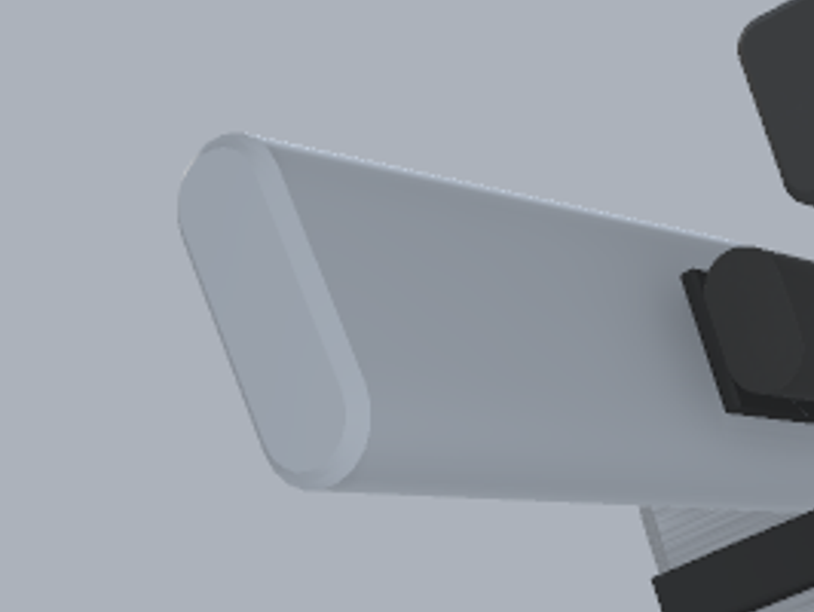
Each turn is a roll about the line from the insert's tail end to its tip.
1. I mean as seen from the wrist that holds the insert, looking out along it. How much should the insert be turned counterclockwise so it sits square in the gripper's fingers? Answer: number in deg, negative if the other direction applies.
6.9
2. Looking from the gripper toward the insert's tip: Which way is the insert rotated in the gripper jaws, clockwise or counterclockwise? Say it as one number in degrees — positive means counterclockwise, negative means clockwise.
-6.9
